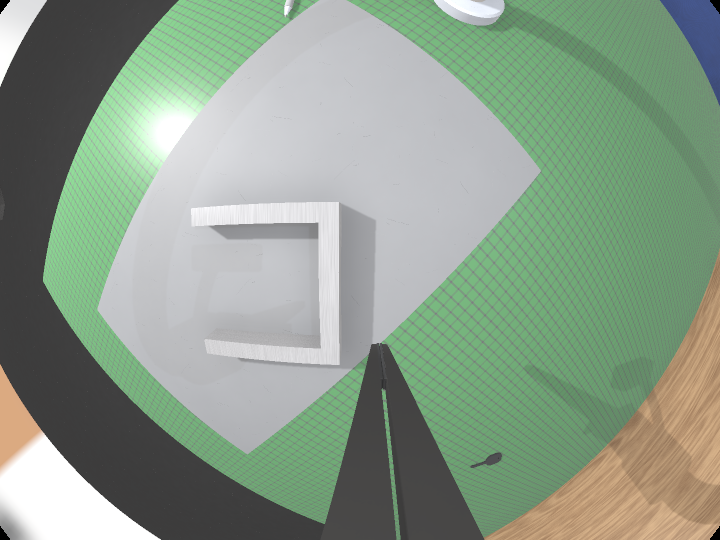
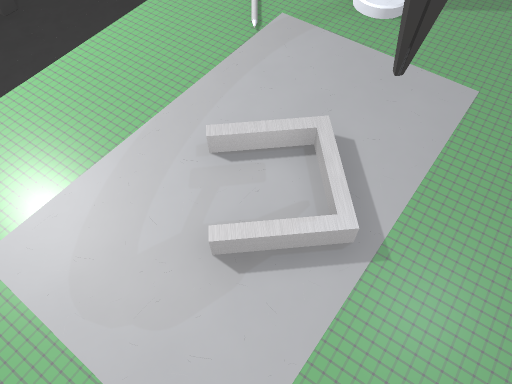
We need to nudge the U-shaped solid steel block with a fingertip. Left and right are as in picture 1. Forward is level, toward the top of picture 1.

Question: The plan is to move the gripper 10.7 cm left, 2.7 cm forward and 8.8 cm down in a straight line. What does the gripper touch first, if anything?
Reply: Nothing
